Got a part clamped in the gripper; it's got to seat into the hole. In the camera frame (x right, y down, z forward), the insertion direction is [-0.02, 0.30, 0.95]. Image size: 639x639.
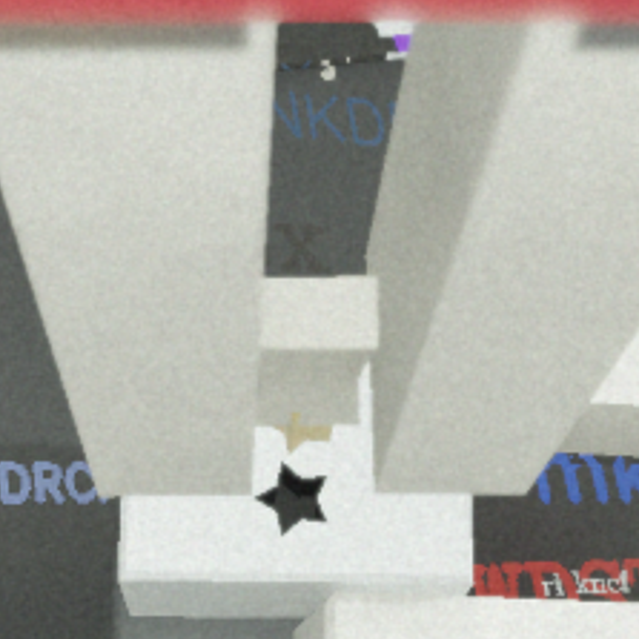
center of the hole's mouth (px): (294, 498)
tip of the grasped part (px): (299, 422)
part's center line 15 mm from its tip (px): (306, 371)
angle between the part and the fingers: 0 degrees
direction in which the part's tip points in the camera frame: [-0.02, 0.30, 0.95]
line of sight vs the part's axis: 17 degrees
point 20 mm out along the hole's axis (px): (302, 444)
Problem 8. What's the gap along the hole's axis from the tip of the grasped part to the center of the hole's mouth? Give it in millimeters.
Unclear from nearly end-on: roughly 9 to 26 mm. A side view would help.
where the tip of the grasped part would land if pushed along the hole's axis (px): (292, 469)
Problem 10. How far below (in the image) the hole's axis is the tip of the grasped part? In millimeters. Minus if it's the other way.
-3.1
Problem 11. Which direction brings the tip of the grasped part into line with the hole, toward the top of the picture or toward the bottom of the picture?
down
